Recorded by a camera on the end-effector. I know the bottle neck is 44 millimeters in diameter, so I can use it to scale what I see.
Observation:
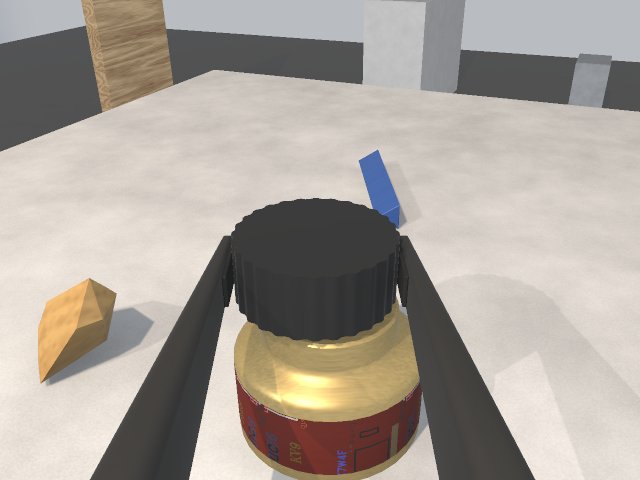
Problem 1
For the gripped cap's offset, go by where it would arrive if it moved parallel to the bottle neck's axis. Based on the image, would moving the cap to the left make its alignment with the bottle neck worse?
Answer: Yes

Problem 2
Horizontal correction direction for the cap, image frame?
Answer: right

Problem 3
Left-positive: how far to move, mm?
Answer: -4 mm

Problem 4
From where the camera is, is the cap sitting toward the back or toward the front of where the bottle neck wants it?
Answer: back

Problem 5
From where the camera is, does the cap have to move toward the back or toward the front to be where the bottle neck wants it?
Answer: front
